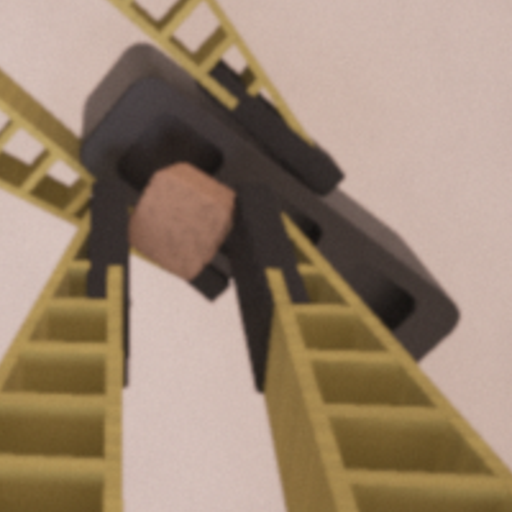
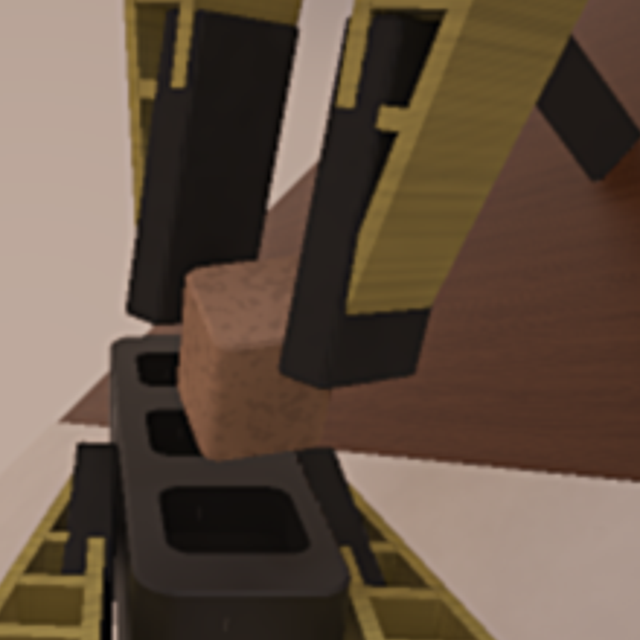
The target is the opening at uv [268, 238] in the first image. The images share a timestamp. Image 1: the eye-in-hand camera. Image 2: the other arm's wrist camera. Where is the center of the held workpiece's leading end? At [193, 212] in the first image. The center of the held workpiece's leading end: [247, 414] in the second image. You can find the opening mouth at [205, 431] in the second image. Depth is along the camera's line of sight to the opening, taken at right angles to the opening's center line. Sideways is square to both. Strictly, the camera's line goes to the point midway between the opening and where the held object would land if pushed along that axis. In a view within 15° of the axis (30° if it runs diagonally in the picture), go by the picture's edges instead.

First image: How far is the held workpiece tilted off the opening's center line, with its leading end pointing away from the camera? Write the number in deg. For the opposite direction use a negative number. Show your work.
Leading end at [193, 212]
20 mm back along its center line: [174, 225]
If it were straight, that would be at [203, 251]
The difference has a component of 31.2 px toward the camera
At about 4.88 px/mm, that's 31.2 / 4.88 = 6.4 mm
Its back end leans asin(6.4 / 20) = 19° that way, so its leading end points away from the camera
Answer: 19
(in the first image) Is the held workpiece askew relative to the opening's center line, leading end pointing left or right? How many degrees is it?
10° right
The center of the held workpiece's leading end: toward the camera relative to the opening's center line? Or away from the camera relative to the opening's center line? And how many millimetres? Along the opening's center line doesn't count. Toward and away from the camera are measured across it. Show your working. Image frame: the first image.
The first image: leading end at [193, 212], opening at [268, 238]
The second image: leading end at [247, 414], opening at [205, 431]
Let g be the gap along the axis, d the offset away from the first image's camera, and s the offset to the right in the first image
s ≈ -13.2 mm
In the first image it looks -10.9 mm out along the axis: 0.43 g + 0.9 d + 0.07 s = -10.9
In the second image it looks 2.7 mm out along the axis: 0.91 g + 0.38 d + 0.16 s = 2.7
Solving: g = 12.4 mm, d = -17.0 mm
Answer: 17.0 mm toward
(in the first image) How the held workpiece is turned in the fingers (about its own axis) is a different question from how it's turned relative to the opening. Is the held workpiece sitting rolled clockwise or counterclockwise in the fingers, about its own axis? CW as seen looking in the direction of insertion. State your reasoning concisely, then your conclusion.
Across its leading end, its midline runs from [162, 193] to [224, 232]
Square in the fingers, that would run from [157, 210] to [230, 214]
So it's rolled about 30° clockwise
Answer: clockwise
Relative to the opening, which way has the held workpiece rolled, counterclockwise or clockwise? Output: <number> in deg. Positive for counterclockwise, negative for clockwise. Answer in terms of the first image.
10
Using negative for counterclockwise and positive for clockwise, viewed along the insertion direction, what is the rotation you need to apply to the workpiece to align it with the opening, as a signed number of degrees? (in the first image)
+10°
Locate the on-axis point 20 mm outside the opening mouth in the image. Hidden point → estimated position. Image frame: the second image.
[211, 313]
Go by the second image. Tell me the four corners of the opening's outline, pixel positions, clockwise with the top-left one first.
[143, 408], [253, 408], [274, 456], [151, 456]
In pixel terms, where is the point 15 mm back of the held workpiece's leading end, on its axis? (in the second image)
[259, 330]
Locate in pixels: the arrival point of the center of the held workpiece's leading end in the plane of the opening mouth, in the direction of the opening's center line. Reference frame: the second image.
[241, 492]
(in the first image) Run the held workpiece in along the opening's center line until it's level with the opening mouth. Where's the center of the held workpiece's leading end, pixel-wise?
[187, 192]
